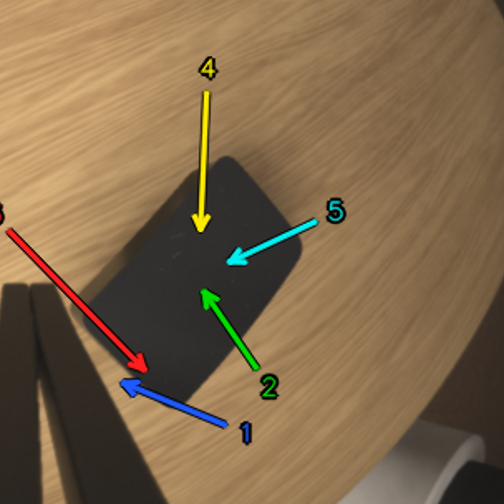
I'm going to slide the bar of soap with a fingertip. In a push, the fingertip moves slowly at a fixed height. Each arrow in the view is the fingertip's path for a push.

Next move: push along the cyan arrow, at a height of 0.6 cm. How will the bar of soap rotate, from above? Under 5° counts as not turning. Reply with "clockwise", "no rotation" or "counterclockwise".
no rotation
